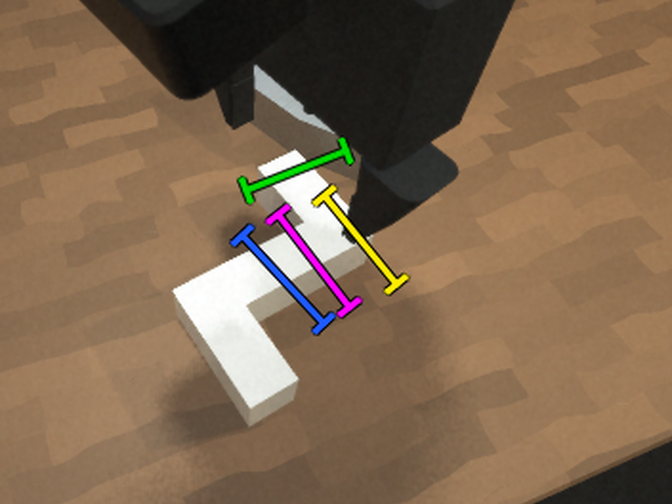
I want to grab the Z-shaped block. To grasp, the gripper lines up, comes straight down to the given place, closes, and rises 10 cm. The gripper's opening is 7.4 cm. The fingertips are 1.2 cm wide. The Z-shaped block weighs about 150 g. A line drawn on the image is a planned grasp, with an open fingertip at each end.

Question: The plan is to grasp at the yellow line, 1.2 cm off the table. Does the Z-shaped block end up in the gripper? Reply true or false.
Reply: false
